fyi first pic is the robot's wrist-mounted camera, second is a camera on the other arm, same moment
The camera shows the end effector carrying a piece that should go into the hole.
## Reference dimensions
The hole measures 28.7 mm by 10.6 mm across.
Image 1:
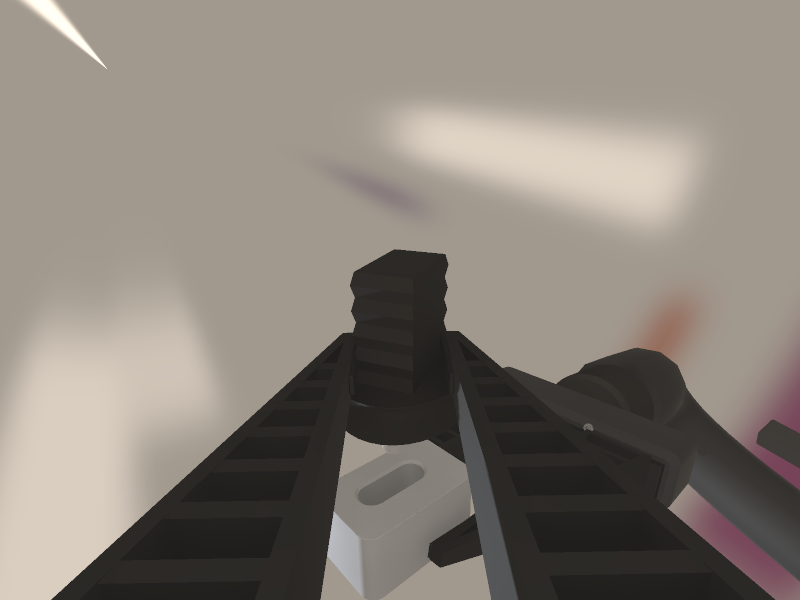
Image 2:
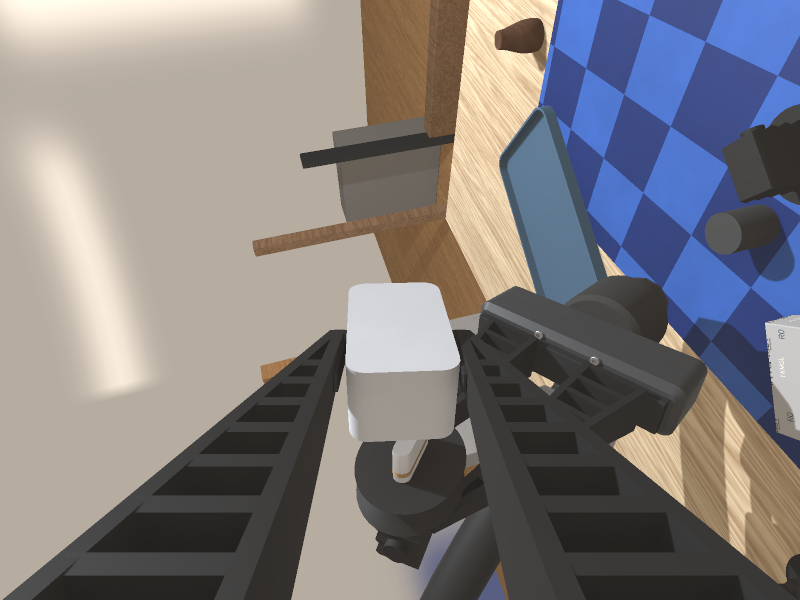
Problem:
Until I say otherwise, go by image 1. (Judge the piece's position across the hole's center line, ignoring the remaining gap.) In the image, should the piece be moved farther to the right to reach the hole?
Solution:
No

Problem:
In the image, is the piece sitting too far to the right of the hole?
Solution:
Yes

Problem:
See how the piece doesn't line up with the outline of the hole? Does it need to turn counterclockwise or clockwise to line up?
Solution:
clockwise

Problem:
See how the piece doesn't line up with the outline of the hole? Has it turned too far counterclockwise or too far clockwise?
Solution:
counterclockwise

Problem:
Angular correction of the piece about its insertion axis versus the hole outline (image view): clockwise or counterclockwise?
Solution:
clockwise

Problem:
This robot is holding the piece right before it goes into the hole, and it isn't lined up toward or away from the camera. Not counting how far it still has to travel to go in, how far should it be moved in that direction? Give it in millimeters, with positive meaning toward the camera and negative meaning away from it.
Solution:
-5 mm

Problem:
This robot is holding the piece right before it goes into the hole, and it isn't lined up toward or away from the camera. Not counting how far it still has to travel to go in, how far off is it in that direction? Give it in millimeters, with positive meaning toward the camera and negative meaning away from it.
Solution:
+5 mm

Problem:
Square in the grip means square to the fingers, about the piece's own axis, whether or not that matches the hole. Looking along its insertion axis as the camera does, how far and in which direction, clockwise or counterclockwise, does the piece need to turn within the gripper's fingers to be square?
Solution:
It needs to turn 23° counterclockwise in the fingers.

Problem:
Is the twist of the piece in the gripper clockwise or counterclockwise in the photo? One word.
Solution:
clockwise

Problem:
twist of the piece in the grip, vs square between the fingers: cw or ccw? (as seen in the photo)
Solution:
cw
